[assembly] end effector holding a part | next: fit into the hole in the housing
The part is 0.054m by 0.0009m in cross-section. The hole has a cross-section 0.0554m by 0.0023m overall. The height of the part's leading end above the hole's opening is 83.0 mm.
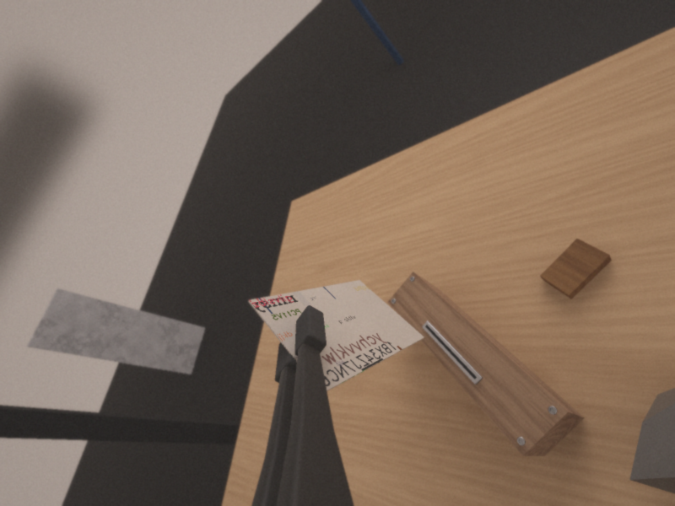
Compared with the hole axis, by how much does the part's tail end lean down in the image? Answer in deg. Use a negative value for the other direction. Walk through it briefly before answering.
Tip at (389, 307)
50 mm back along its center line: (337, 324)
If it were straight, that would be at (334, 279)
The difference has a component of 38.9 px down in the image
At about 1.99 px/mm, that's 38.9 / 1.99 = 19.5 mm
Its tail end leans asin(19.5 / 50) = 23° that way, so its tip points up in the image
So: 23
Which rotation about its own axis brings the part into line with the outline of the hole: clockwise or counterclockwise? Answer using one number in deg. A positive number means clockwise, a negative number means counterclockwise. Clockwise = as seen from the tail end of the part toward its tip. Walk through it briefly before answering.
Across its tip, its midline runs from (360, 281) to (422, 336)
Matched to the hole, that would run from (360, 281) to (422, 335)
So it's rolled about 0°
So: 0
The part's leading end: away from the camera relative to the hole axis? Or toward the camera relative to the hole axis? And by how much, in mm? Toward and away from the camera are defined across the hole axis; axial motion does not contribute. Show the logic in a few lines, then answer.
Tip at (389, 307), hole at (448, 349)
Gap along the axis ≈ 83.0 mm
Pushed straight in, it lands at (450, 337)
Its miss has a component of 2.7 px away from the camera
Scale that way ≈ 1.26 px/mm
Offset = 2.7 / 1.26 = 2.1 mm
So: away, 2.1 mm
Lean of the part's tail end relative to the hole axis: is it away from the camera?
no
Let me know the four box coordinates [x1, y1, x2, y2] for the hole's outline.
[425, 324, 476, 379]
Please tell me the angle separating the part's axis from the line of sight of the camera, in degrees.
33°
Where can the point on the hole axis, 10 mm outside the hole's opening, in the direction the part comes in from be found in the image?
(442, 347)
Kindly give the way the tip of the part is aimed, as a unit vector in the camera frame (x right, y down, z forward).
[0.64, -0.03, 0.77]
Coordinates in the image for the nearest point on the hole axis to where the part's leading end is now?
(386, 321)
